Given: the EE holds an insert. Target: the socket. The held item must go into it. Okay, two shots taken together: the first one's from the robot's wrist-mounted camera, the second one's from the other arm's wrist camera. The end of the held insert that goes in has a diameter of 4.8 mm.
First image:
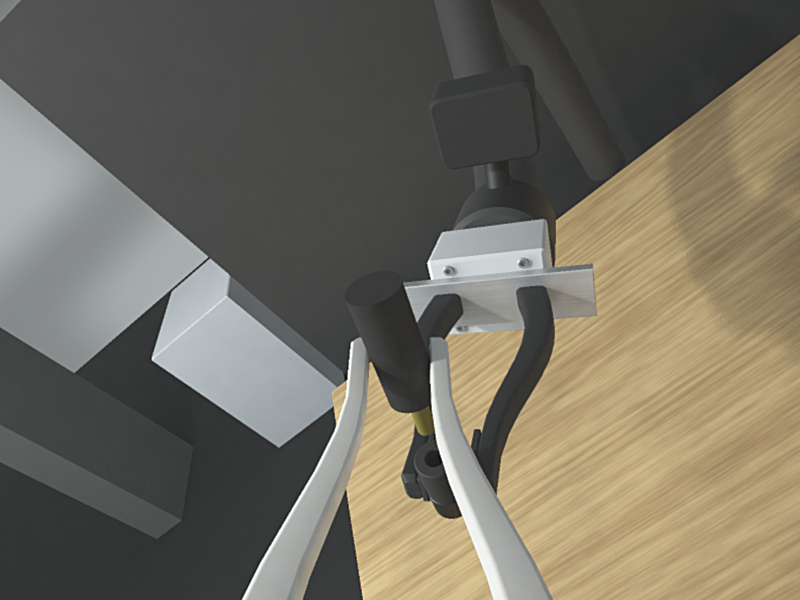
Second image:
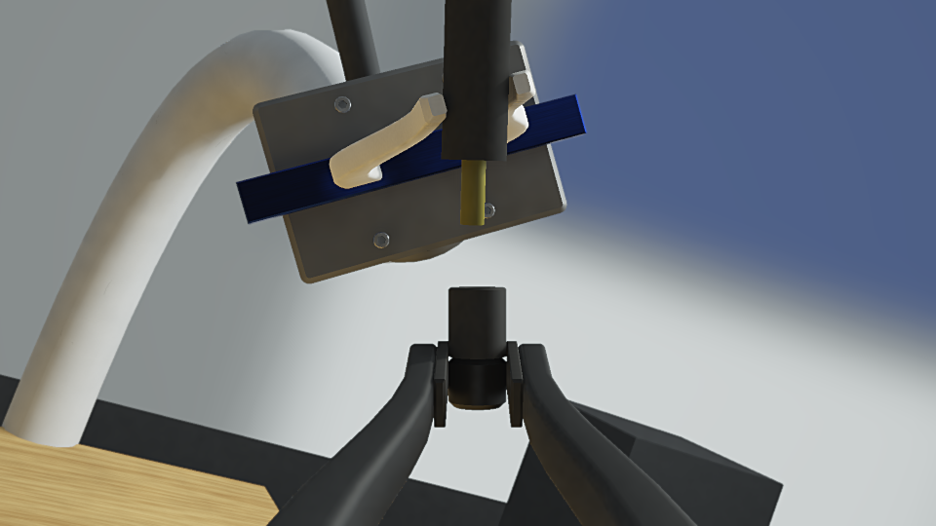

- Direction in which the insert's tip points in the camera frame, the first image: [0.28, 0.79, 0.54]

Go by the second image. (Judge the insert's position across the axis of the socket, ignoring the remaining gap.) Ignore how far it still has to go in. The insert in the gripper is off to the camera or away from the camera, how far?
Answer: To the camera, 0.7 mm.

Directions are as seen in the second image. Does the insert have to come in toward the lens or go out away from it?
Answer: out
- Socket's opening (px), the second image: (477, 287)
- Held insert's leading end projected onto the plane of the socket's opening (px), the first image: (438, 455)
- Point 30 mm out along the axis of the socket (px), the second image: (477, 138)
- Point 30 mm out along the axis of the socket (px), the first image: (404, 388)
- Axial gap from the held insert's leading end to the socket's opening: 12.6 mm
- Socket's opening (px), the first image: (434, 457)
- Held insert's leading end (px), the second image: (472, 224)

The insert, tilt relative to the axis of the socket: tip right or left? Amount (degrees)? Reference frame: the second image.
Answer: Left, 1.6 degrees
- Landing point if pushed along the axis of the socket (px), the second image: (472, 287)
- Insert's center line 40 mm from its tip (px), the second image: (477, 19)

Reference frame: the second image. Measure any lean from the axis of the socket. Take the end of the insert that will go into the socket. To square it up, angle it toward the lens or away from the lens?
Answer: Toward the lens

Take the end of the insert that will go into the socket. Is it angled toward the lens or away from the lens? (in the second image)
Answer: Away from the lens
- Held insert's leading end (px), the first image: (427, 428)
